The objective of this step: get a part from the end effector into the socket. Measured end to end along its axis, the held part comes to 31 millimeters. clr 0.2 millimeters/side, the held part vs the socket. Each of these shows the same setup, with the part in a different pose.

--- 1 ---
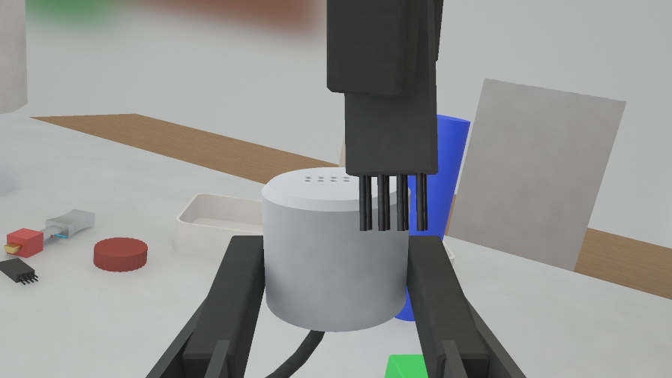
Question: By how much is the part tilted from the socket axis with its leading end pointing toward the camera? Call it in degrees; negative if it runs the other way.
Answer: +17
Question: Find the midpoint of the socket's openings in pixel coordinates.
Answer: (327, 178)

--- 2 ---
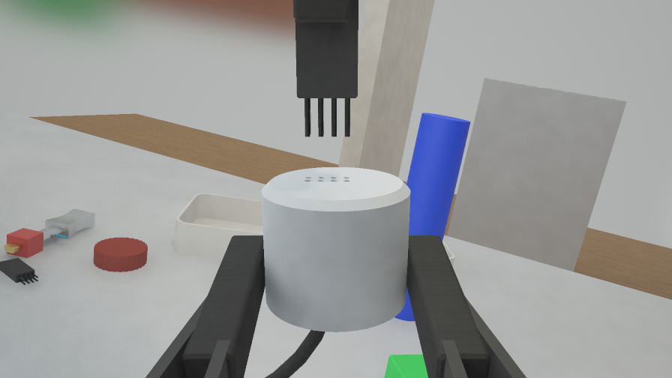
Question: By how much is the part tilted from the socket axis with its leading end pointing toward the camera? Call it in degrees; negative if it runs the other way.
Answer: 0
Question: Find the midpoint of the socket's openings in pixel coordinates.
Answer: (327, 178)

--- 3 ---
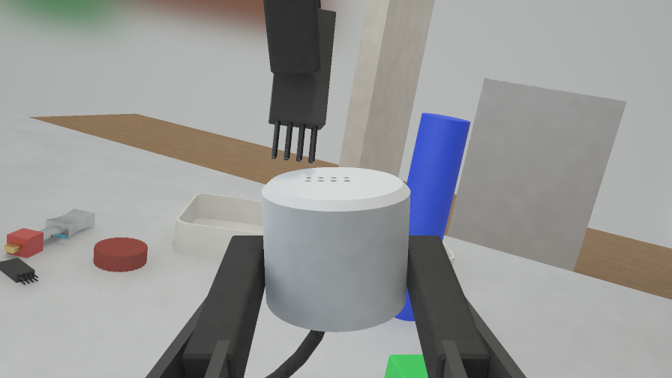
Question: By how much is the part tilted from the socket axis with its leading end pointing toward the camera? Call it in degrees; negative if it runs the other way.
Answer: +19
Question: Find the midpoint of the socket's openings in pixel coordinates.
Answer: (327, 178)

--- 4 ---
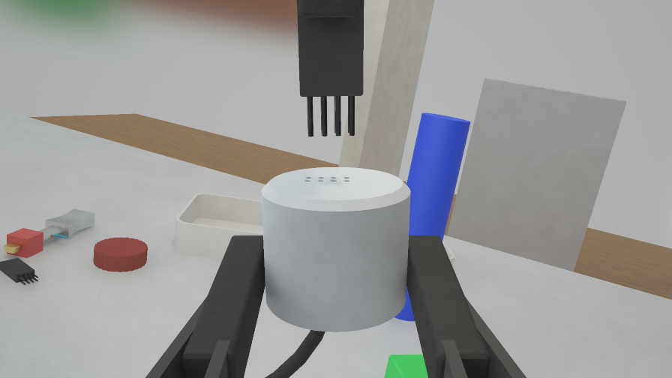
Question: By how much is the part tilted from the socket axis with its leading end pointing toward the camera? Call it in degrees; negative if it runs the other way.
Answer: -3
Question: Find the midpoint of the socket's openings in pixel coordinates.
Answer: (327, 178)

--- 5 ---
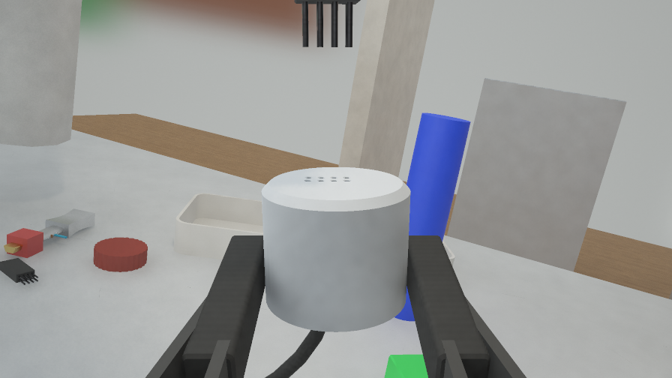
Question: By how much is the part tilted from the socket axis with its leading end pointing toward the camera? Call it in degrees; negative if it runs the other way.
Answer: 0
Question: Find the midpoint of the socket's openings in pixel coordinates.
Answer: (327, 178)
